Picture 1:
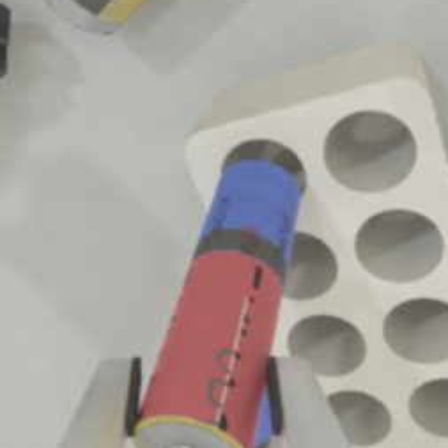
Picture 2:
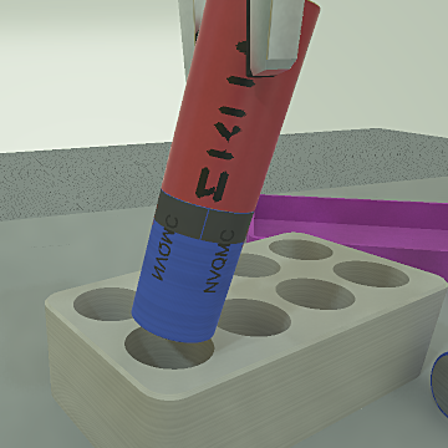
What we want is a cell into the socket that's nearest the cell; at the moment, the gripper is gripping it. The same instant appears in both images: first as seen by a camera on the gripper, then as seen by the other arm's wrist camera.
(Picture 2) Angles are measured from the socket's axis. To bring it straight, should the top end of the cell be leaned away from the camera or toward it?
Lean it 3 degrees toward the camera.
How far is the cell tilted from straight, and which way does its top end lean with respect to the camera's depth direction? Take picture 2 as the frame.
3 degrees, top end away from the camera
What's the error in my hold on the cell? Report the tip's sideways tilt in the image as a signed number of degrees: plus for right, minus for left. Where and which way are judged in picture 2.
-12°
